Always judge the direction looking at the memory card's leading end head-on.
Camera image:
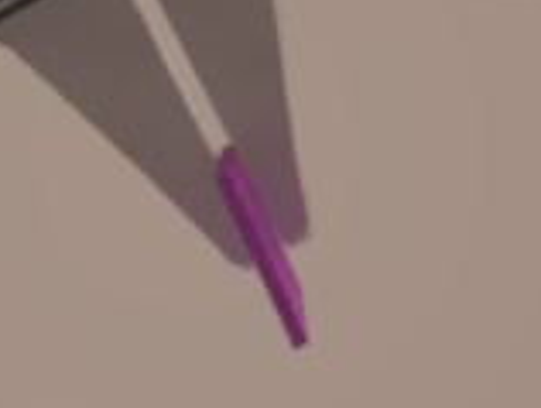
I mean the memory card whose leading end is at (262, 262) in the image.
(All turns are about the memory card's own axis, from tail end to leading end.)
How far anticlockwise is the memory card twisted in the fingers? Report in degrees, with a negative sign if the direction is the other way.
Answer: -4
